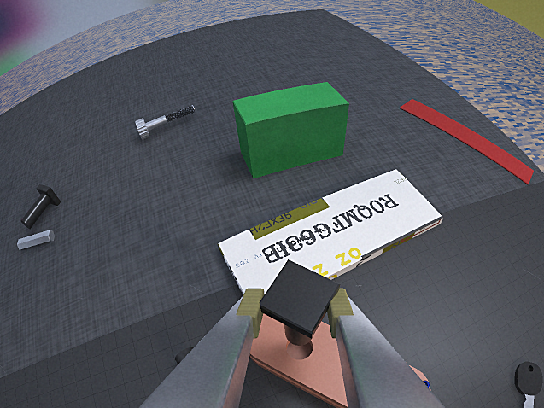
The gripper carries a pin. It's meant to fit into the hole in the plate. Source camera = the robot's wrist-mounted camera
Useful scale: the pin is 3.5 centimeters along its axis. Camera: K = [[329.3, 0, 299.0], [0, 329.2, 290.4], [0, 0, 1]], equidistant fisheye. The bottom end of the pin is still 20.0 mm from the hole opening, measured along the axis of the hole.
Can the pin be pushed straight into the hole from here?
Yes. It's lined up and straight, so slide it straight in.
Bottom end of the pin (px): (299, 331)
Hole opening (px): (299, 346)
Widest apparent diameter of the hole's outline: 27 px
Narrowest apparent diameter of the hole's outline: 25 px
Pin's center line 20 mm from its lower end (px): (299, 312)
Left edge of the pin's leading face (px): (285, 331)
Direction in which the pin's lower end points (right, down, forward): [0.00, 0.45, 0.89]
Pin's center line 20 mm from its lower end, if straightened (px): (299, 312)
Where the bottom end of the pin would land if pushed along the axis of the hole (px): (299, 346)
